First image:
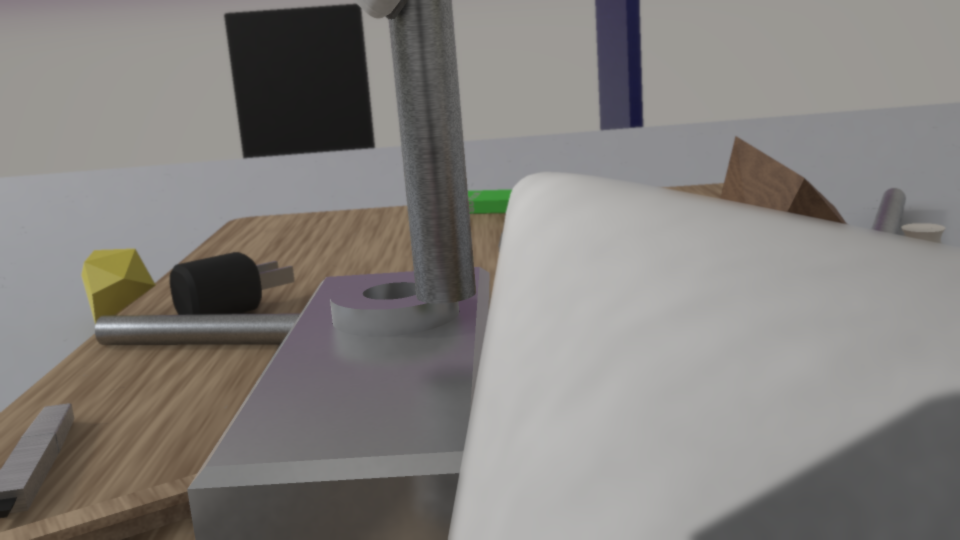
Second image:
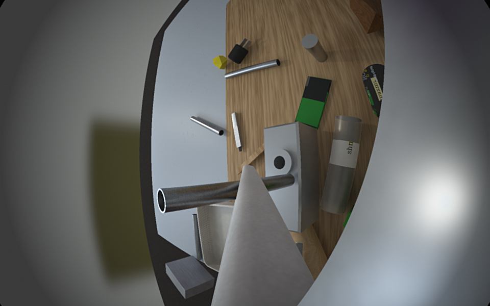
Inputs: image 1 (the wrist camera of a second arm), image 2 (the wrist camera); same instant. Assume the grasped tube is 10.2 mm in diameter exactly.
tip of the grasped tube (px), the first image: [446, 294]
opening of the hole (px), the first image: [393, 290]
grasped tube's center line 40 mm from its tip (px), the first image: [424, 53]
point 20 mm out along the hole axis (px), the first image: [383, 183]
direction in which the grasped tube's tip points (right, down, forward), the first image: [0.08, 0.96, 0.27]
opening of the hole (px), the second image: [279, 162]
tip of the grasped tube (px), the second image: [289, 179]
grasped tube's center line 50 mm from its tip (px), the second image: [247, 188]
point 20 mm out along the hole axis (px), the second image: [265, 162]
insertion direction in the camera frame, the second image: [0.68, 0.03, 0.73]
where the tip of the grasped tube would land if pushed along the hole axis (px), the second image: [290, 179]
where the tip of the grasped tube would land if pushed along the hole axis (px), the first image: [447, 309]
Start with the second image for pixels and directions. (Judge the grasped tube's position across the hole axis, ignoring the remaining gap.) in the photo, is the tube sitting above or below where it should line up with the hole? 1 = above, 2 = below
2
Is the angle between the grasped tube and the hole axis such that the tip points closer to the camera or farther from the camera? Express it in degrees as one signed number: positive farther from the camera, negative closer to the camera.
0
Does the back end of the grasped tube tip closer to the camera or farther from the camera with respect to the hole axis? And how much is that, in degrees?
0°
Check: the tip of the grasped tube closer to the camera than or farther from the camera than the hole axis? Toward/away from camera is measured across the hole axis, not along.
closer
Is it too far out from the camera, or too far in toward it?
Too far in toward the camera, 10 mm.
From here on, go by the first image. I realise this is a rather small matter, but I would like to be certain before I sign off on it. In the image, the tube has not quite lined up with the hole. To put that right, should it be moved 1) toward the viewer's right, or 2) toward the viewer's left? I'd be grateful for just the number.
2
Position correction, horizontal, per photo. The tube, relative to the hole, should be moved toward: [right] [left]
Left
